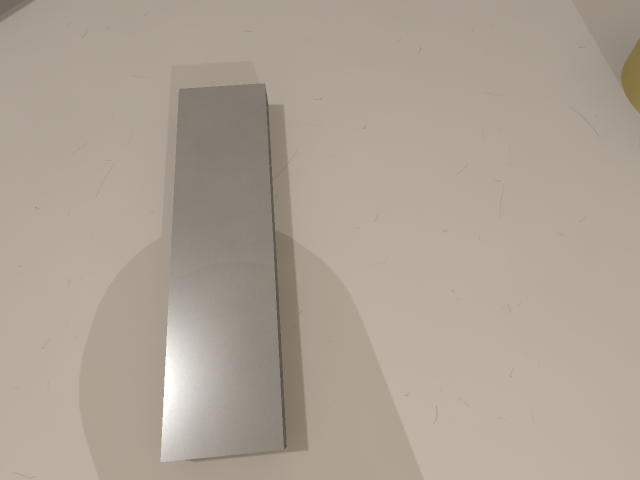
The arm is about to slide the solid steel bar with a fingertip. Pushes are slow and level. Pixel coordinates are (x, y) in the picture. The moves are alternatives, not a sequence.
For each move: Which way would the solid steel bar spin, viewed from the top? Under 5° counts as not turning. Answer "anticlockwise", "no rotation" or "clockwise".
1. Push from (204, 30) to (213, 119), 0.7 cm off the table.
no rotation
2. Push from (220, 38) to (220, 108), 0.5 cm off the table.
no rotation
